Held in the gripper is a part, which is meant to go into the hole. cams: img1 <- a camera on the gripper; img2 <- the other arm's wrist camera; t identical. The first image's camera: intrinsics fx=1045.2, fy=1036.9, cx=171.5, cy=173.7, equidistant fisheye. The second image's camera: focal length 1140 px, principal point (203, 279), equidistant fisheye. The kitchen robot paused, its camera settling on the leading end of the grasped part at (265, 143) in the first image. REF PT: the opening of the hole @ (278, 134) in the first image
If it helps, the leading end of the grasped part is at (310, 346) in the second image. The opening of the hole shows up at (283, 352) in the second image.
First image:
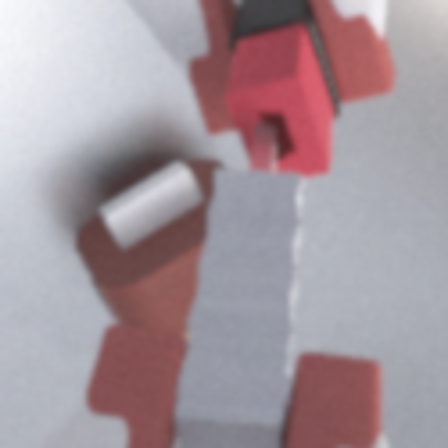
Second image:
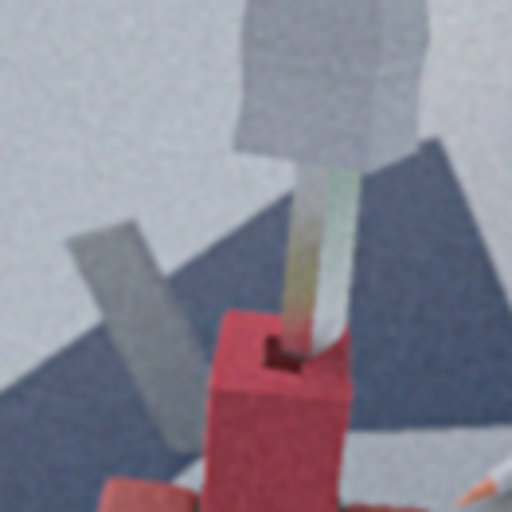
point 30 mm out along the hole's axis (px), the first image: (263, 245)
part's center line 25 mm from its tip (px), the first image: (254, 242)
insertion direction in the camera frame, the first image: [0.15, -0.54, 0.83]
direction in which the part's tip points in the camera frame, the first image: [0.13, -0.59, 0.80]
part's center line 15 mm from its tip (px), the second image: (325, 189)
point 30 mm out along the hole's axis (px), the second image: (311, 28)
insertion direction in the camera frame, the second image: [-0.06, 0.94, 0.33]
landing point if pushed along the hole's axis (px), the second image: (309, 351)
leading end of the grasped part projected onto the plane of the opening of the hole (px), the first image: (265, 141)

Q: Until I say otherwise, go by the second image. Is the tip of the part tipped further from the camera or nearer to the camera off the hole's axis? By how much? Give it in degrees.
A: 3 degrees nearer

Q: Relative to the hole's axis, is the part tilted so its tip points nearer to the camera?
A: yes

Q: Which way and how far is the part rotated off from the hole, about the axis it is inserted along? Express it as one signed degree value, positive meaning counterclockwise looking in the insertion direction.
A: -20°

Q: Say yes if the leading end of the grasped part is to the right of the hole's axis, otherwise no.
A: yes

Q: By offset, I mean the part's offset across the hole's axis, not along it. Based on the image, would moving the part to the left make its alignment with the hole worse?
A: No

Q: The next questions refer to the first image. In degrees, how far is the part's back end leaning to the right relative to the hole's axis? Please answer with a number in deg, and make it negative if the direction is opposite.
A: 1

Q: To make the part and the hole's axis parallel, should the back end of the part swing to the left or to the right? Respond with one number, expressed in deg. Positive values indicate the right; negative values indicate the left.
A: -1
